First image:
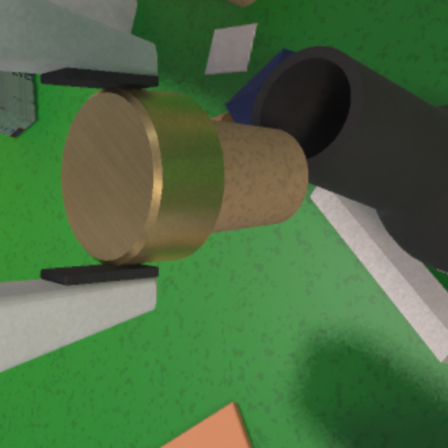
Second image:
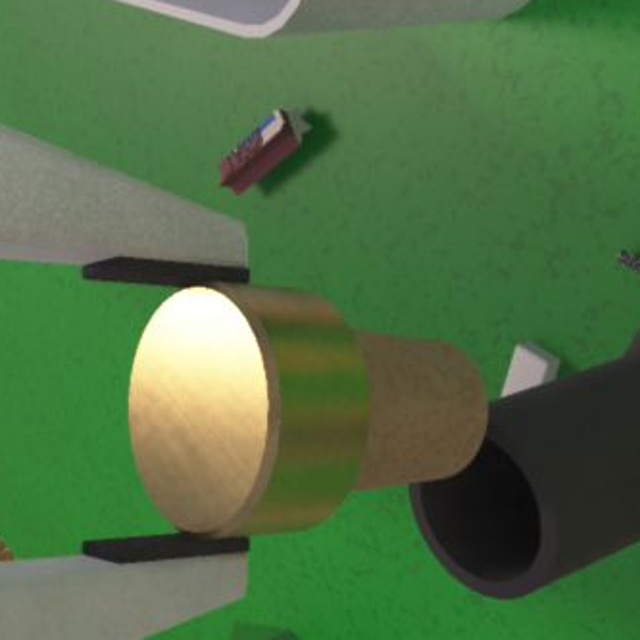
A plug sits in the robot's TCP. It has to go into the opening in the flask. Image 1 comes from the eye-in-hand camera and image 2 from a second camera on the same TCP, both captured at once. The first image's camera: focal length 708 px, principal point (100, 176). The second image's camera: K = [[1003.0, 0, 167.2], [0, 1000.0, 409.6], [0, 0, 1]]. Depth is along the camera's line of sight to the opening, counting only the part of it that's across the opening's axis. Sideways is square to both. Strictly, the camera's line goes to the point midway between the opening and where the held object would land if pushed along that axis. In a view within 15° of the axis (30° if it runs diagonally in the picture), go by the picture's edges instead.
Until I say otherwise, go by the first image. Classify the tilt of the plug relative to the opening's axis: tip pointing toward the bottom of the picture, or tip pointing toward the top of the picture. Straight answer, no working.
up
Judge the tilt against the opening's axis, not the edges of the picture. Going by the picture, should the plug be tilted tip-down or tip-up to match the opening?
tip-down
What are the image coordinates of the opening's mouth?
(302, 109)
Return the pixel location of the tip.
(270, 176)
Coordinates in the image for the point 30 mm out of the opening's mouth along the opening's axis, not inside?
(208, 63)
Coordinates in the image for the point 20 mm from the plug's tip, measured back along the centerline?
(198, 176)
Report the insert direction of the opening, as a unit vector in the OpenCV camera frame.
[0.77, 0.24, 0.59]
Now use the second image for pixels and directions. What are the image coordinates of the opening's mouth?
(476, 507)
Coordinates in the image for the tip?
(431, 410)
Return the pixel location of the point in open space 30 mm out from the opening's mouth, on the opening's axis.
(321, 569)
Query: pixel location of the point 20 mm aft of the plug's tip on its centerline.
(328, 410)
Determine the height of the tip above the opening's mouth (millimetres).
6
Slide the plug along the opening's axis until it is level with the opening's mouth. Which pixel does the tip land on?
(461, 400)
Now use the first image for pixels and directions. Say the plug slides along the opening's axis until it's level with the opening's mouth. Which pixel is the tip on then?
(288, 183)
